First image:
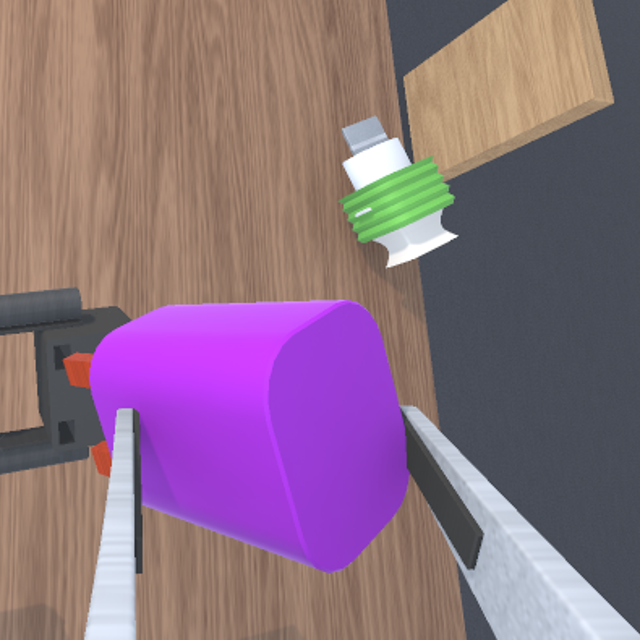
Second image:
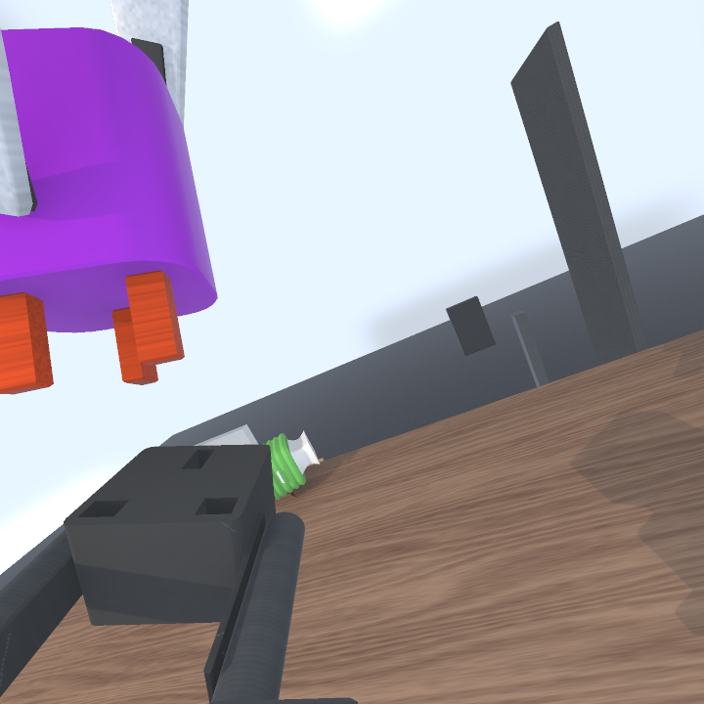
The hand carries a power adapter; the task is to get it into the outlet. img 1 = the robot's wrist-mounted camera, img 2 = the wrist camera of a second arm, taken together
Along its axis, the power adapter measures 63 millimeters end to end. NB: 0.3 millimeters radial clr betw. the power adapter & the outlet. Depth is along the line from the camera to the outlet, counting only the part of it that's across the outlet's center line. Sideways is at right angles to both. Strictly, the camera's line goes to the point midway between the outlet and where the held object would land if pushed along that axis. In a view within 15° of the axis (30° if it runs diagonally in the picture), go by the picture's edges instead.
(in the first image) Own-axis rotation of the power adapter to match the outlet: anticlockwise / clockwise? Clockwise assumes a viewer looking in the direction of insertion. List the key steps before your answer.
Across its tip, its midline runs from [100, 340] to [134, 449]
Matched to the outlet, that would run from [109, 337] to [125, 453]
So it's rolled about 11° anticlockwise
So: Clockwise
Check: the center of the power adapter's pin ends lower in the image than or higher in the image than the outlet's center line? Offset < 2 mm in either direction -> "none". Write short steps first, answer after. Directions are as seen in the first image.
Tip at [117, 395], outlet at [98, 389]
Gap along the axis ≈ 23.4 mm
Pushed straight in, it lands at [94, 362]
Its miss has a component of 28.4 px toward the top of the picture
Scale that way ≈ 3.42 px/mm
Offset = 28.4 / 3.42 = 8.3 mm
So: Higher
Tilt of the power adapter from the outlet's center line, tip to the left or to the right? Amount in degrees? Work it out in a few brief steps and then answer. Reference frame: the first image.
Tip at [117, 395]
50 mm back along its center line: [281, 421]
If it were straight, that would be at [199, 512]
The difference has a component of 93.5 px to the right
At about 5.29 px/mm, that's 93.5 / 5.29 = 17.7 mm
Its back end leans asin(17.7 / 50) = 21° that way, so its tip points to the left
So: Left, 21 degrees
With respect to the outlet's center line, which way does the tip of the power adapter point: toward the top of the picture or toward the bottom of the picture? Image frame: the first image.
Down
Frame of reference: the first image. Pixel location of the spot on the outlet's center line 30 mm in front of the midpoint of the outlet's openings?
[130, 439]
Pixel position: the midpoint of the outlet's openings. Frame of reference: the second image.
[184, 477]
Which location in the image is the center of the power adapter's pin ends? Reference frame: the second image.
[124, 379]
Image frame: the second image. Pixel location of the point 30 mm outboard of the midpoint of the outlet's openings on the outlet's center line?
[163, 346]
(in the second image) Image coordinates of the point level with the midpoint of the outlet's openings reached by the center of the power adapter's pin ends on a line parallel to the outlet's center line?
[144, 480]
